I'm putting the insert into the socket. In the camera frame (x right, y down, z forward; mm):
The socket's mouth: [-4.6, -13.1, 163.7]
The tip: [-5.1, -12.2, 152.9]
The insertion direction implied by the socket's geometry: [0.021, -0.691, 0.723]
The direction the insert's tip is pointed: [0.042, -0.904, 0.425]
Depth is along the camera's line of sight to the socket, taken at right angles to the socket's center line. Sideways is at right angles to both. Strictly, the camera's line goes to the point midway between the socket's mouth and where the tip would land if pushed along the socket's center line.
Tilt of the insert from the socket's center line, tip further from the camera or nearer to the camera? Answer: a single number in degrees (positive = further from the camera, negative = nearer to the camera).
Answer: -21.1
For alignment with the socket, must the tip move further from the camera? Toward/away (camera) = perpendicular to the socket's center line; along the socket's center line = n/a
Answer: Yes
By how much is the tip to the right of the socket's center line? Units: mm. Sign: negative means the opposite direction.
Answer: -0.8
